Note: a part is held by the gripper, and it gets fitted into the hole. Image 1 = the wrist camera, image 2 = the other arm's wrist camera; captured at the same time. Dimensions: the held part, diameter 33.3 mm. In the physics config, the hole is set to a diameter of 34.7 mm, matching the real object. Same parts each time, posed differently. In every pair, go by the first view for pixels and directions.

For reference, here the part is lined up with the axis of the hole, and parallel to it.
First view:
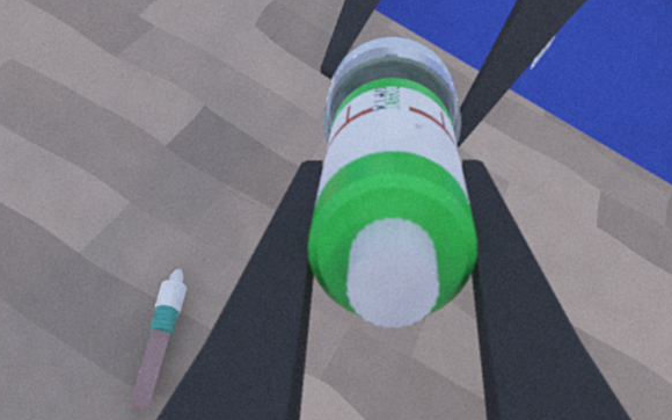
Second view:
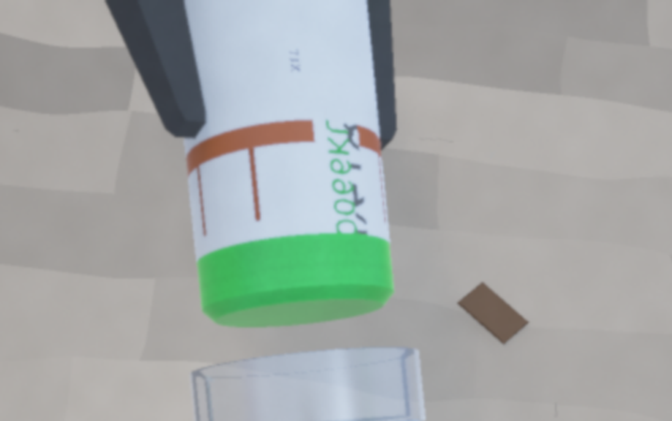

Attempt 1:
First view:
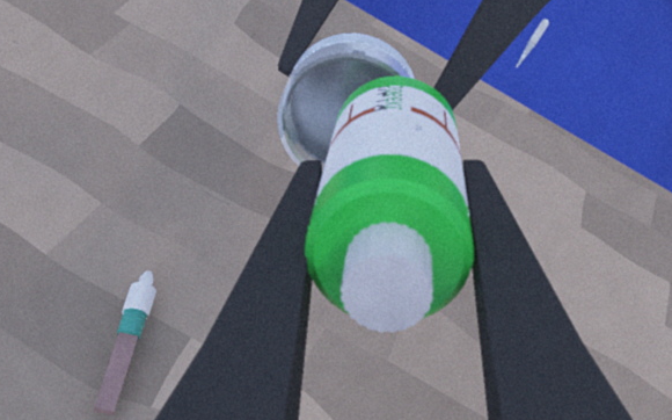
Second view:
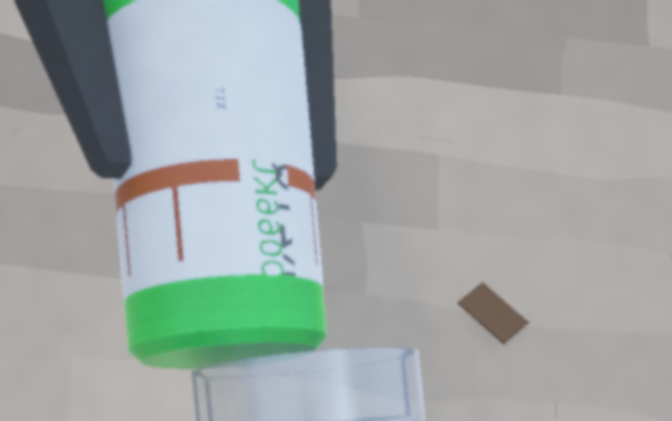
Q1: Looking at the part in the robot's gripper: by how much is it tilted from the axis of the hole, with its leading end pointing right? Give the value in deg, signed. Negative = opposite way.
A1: +2
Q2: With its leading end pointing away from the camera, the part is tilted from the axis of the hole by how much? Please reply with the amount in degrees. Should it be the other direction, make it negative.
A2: -1
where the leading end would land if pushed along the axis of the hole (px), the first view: (396,129)

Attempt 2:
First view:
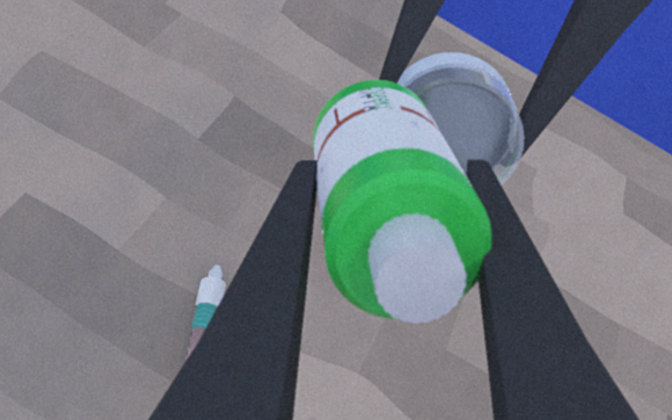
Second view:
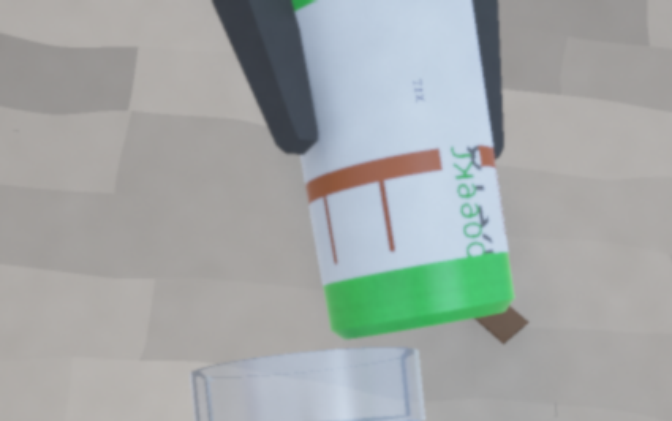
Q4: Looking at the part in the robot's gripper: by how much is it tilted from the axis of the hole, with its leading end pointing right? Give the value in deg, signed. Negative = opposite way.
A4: -8
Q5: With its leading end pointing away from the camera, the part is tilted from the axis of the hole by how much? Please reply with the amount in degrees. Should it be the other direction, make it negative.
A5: +3
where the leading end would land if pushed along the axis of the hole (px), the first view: (373,128)
